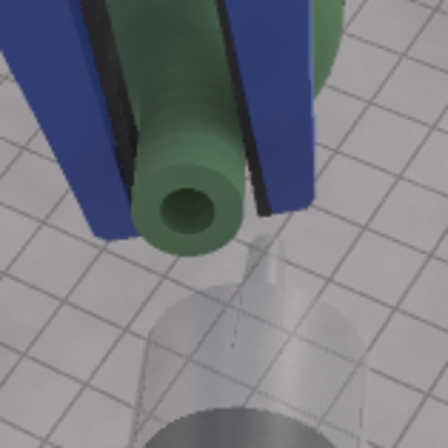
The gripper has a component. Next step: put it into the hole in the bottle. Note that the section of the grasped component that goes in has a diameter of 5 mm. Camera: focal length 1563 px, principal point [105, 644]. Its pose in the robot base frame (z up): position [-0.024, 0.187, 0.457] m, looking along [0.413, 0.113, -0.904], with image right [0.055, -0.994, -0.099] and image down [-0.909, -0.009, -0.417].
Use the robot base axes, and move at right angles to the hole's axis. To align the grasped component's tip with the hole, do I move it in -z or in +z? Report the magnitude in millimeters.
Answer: +z, 4.8 mm
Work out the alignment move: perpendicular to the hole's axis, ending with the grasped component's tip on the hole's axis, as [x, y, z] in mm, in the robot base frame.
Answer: [1.0, 8.3, 4.8]
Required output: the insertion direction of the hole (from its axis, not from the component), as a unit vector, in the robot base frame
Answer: [0.98, 0.00, -0.21]
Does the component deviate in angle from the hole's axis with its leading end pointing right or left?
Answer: right
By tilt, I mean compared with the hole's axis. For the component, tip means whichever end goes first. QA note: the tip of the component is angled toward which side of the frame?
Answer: Right
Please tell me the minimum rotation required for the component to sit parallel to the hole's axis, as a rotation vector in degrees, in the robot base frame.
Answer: [1, 1, 3]
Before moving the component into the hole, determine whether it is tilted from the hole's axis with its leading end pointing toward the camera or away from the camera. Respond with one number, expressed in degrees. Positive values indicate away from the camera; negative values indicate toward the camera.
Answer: -1
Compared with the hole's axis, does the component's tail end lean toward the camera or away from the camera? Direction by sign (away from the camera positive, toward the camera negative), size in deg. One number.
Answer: +1
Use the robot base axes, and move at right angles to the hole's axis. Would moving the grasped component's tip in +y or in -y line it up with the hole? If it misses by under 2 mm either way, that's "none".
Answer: +y
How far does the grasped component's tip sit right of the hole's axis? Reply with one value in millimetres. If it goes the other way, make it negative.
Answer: +8.6
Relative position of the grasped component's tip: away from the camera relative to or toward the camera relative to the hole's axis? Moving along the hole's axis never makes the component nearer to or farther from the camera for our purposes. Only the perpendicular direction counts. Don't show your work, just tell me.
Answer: away
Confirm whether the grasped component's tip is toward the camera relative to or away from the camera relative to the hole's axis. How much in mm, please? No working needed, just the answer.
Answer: away, 4.4 mm
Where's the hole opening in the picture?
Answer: [187, 211]
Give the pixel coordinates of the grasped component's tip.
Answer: [267, 249]
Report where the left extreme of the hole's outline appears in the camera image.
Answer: [159, 210]
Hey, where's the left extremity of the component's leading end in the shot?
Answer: [248, 248]
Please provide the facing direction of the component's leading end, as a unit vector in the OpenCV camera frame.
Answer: [0.13, -0.80, 0.58]
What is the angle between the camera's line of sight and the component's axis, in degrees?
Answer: 40°
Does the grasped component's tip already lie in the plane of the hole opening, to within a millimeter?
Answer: yes
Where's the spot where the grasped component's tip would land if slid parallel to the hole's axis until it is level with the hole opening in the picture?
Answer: [267, 247]
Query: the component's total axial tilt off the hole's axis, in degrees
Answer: 3°
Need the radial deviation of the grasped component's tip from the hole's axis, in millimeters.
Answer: 9.6 mm
